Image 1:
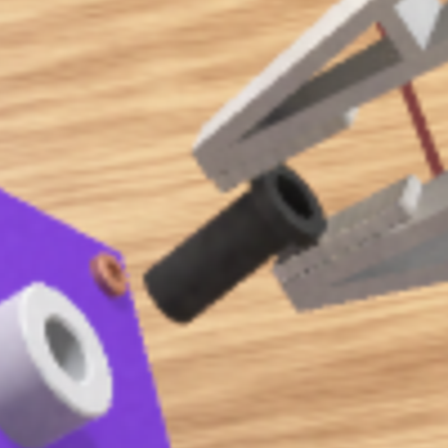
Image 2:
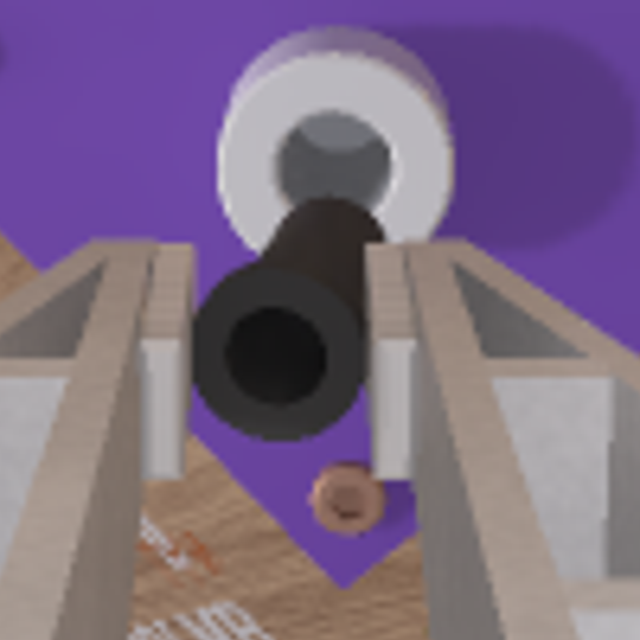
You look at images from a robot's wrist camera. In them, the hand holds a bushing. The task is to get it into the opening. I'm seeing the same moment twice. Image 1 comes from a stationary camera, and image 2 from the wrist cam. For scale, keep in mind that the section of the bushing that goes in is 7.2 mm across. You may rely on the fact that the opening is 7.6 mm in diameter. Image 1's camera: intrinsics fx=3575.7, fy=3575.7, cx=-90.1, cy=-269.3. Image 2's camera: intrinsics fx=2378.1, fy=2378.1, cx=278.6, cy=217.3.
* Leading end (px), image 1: [167, 296]
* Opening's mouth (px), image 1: [68, 349]
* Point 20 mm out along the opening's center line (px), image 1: [215, 266]
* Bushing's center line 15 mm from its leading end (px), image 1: [267, 217]
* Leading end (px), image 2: [331, 253]
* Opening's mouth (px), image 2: [335, 170]
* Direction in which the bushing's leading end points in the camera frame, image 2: [0.18, -0.28, 0.94]
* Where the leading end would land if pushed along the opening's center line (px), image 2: [334, 190]
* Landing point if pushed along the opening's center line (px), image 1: [65, 354]

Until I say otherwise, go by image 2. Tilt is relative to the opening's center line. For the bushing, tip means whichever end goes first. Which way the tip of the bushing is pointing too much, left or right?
It points too much to the right.

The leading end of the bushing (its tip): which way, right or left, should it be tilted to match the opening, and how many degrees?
Left, 8°

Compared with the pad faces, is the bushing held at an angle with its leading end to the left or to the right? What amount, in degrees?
Right, 10°
